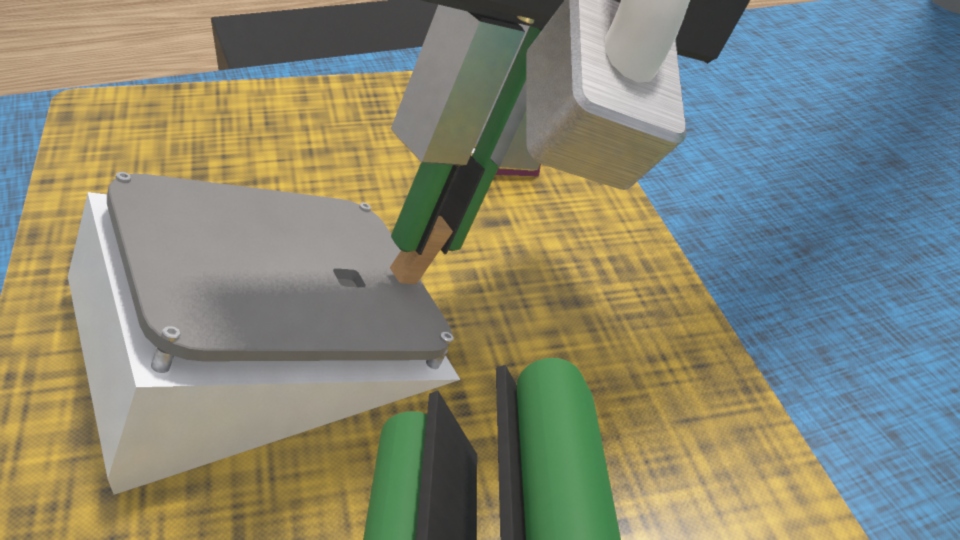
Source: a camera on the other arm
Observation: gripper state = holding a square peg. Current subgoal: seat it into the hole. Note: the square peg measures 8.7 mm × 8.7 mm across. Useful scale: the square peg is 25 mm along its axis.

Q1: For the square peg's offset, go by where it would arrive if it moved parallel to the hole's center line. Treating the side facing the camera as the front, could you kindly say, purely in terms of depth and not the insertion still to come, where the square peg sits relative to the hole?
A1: Behind it
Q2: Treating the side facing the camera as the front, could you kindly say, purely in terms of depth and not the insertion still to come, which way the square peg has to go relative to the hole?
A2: Toward the front
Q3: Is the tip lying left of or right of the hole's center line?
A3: Right
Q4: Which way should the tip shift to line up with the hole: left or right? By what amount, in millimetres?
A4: Left, 16.5 mm
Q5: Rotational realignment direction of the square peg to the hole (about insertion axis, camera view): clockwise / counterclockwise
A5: clockwise
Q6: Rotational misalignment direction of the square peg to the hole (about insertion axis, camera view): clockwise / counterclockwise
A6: counterclockwise
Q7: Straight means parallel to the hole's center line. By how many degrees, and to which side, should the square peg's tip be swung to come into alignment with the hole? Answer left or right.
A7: 7.6 degrees, right
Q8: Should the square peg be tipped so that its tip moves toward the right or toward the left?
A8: Its tip should move toward the right.
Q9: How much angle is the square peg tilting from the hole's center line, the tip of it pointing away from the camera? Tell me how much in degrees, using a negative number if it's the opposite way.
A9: -0.9
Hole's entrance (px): [349, 277]
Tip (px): [403, 275]
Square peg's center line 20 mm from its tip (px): [432, 232]
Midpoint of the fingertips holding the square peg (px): [424, 245]
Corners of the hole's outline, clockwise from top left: [331, 268], [357, 269], [367, 287], [341, 286]
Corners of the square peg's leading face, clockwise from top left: [388, 266], [407, 267], [418, 284], [399, 283]
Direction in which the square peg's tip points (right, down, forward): [-0.54, 0.73, 0.42]
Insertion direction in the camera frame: [-0.42, 0.79, 0.46]
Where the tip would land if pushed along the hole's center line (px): [400, 281]
